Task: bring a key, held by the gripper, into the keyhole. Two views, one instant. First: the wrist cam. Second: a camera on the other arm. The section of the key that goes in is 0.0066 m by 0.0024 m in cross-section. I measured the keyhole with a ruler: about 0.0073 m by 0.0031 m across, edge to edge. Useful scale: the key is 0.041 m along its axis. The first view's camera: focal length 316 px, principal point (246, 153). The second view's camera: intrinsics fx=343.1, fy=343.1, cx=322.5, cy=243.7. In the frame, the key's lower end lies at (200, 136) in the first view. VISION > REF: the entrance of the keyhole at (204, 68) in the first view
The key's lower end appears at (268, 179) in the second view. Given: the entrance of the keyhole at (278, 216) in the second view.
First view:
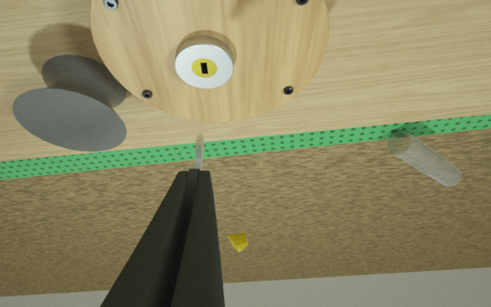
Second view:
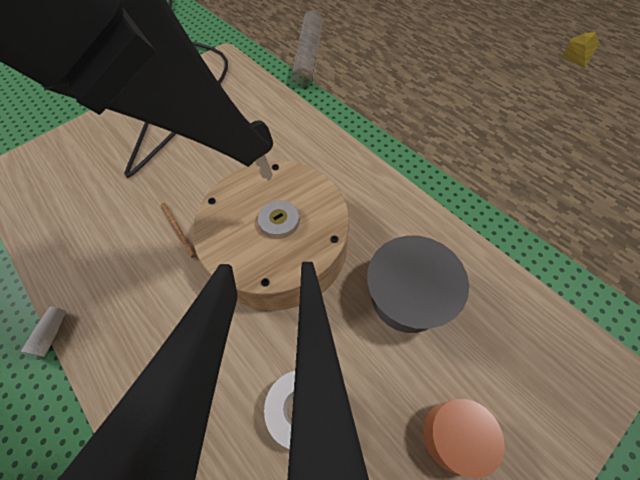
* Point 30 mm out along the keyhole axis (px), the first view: (201, 116)
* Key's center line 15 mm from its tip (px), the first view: (198, 165)
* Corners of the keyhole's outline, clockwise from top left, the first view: (200, 62), (206, 62), (208, 73), (202, 73)
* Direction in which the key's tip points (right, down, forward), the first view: [-0.03, -0.79, 0.61]
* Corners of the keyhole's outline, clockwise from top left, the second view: (272, 217), (281, 212), (283, 215), (274, 220)
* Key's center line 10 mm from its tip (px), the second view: (263, 168)
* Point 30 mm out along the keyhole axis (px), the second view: (271, 190)
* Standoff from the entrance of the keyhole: 40.4 mm
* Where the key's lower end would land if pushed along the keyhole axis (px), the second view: (278, 216)
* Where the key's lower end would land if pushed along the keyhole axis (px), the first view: (204, 68)
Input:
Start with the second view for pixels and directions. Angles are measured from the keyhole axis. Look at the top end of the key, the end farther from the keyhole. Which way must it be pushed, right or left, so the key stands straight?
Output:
Right
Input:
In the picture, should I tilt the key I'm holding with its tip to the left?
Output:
Yes
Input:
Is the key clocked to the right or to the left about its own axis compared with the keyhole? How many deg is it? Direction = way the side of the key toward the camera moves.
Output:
0°
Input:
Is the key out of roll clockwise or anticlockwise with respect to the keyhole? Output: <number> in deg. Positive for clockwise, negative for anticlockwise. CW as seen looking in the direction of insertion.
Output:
0
